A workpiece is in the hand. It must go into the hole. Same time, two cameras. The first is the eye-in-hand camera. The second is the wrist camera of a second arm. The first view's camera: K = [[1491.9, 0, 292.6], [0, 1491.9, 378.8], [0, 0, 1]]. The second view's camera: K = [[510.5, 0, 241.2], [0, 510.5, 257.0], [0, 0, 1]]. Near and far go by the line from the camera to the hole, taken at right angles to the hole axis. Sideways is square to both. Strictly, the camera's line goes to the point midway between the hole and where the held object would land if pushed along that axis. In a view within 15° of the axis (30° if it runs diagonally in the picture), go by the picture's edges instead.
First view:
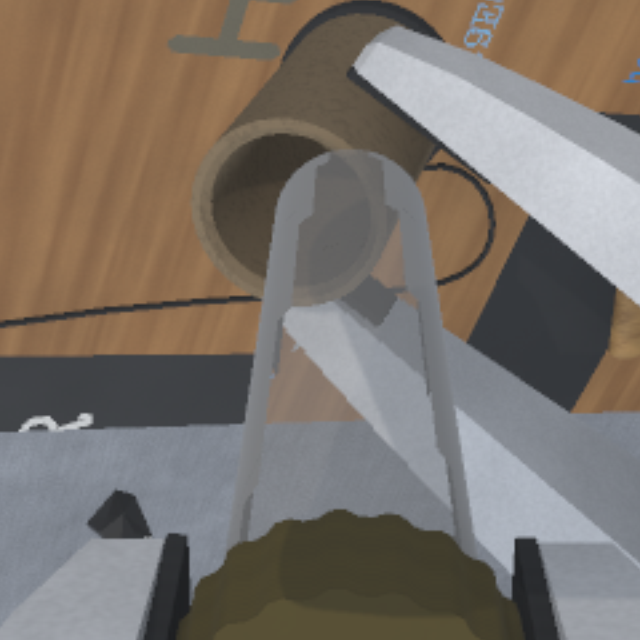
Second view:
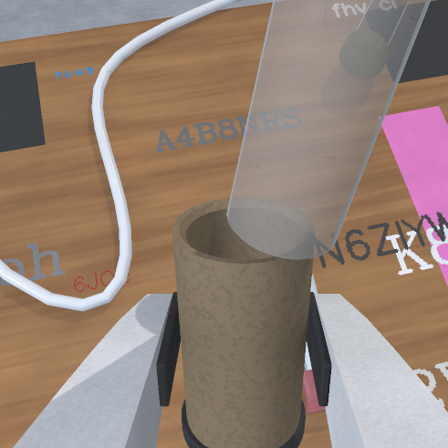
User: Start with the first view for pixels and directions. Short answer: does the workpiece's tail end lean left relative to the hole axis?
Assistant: no
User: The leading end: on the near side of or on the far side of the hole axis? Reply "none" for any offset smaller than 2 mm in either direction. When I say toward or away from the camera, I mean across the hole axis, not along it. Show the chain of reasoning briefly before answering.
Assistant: The first view: leading end at (350, 220), hole at (287, 215)
The second view: leading end at (280, 227), hole at (243, 226)
Let g be the gap along the axis, d the offset away from the first view's camera, and s the offset to the right in the first view
s ≈ 8.5 mm
In the first view it looks -4.5 mm out along the axis: 0.46 g + 0.89 d - 0.04 s = -4.5
In the second view it looks -0.1 mm out along the axis: 0.89 g - 0.03 d - 0.46 s = -0.1
Solving: g = 4.1 mm, d = -6.8 mm
Answer: near side
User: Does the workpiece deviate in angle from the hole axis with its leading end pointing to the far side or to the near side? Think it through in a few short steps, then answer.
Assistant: Leading end at (350, 220)
50 mm back along its center line: (350, 351)
If it were straight, that would be at (260, 381)
The difference has a component of 66.1 px to the near side
At about 7.06 px/mm, that's 66.1 / 7.06 = 9.4 mm
Its tail end leans asin(9.4 / 50) = 11° that way, so its leading end points to the far side
Answer: far side
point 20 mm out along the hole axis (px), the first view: (252, 270)
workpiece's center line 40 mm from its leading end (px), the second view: (344, 18)
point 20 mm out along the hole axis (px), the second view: (244, 137)
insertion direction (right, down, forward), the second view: [0.00, 0.86, 0.51]
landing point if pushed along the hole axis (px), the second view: (280, 244)
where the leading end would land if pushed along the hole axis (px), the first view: (356, 210)
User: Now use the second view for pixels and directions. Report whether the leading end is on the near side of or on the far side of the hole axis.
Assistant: near side
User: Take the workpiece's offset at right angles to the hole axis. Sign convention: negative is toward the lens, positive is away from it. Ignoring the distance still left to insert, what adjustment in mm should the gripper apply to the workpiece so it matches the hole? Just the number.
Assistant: 7.7
